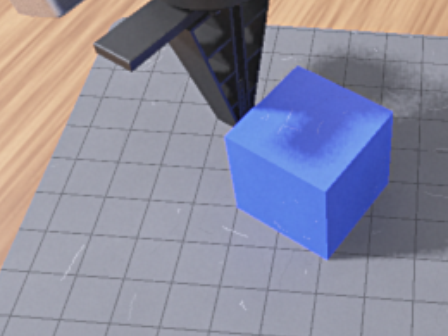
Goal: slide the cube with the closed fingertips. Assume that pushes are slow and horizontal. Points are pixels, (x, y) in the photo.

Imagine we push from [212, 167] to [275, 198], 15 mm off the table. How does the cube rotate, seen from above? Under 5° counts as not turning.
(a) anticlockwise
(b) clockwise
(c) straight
a
